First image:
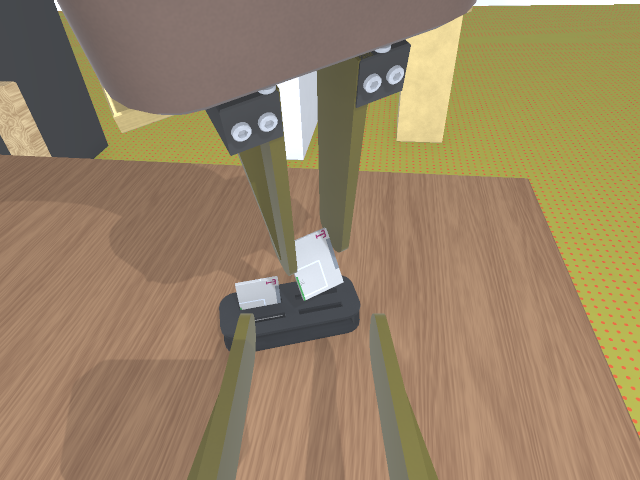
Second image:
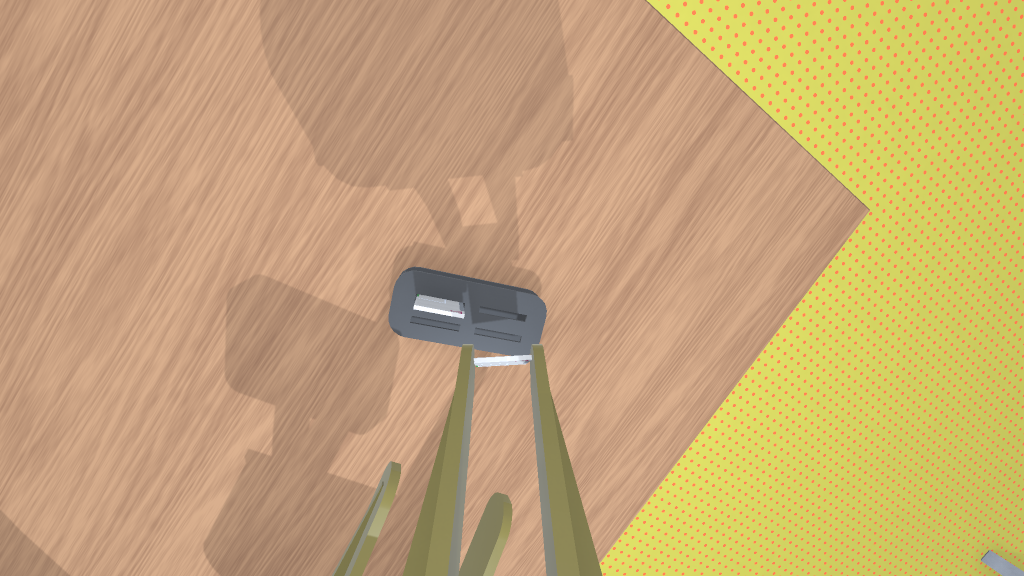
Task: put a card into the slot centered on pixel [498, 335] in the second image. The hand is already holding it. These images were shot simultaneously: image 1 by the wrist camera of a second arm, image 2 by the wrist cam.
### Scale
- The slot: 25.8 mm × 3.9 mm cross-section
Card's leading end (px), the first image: (323, 291)
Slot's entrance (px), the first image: (320, 308)
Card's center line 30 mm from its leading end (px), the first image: (306, 239)
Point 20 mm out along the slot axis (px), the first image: (319, 283)
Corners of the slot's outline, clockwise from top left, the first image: (298, 309), (341, 301), (343, 306), (299, 314)
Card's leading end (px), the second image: (500, 363)
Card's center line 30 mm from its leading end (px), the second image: (502, 359)
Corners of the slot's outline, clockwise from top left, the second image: (475, 327), (521, 336), (520, 342), (473, 334)
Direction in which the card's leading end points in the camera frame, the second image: [-0.03, 0.25, 0.97]
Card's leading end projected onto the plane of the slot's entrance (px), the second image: (495, 348)
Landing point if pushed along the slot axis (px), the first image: (324, 317)
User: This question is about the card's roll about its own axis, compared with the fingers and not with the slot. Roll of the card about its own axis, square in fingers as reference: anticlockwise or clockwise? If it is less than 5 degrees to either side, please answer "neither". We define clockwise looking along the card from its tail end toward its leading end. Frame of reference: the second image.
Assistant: neither
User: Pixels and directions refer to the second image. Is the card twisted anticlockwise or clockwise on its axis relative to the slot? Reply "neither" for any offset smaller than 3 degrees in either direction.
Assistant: Anticlockwise
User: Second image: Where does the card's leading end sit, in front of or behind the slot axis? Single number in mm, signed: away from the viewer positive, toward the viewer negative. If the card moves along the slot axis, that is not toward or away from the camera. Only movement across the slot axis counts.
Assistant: +7
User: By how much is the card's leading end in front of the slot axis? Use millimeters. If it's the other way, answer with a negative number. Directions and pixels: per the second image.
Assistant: -7
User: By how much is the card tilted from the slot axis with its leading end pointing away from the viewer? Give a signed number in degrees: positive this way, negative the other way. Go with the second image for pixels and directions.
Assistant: +26
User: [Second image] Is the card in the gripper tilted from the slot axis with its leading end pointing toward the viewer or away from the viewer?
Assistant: Away
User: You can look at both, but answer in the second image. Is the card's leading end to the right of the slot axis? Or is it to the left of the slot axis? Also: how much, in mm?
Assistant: Left, 3 mm
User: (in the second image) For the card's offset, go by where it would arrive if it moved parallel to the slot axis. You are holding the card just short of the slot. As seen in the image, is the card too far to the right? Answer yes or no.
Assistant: No
